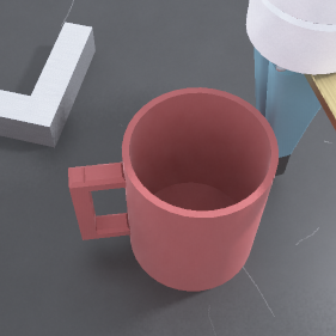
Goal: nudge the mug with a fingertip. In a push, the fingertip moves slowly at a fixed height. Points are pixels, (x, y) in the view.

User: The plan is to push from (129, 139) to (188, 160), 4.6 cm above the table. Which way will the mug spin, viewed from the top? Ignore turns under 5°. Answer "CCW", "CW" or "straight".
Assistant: CW
